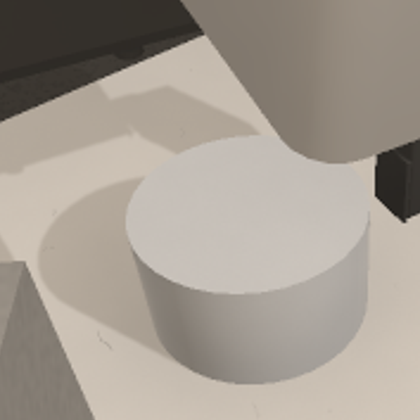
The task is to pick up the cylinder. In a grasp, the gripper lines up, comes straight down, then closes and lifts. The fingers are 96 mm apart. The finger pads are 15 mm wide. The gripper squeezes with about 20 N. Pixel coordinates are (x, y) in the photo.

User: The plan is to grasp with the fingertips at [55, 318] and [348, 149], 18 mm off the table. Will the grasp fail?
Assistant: No.
